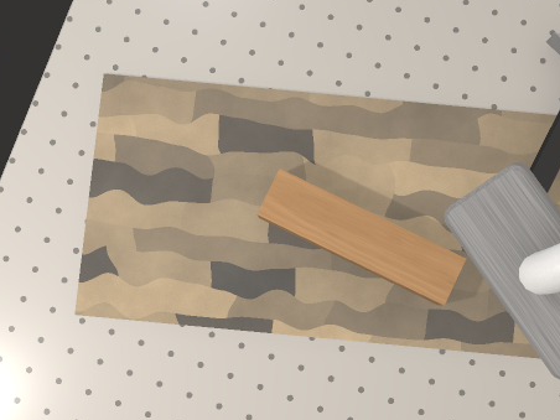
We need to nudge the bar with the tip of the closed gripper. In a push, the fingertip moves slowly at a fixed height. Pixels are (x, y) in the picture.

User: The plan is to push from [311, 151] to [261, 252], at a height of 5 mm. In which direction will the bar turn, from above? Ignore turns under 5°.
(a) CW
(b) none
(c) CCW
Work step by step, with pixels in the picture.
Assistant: In the picture, it goes mostly down.
The center of mass is at [360, 237].
The push's line passes left of the center of mass.
Pushing down, left of the center of mass, turns it counterclockwise.
Answer: c
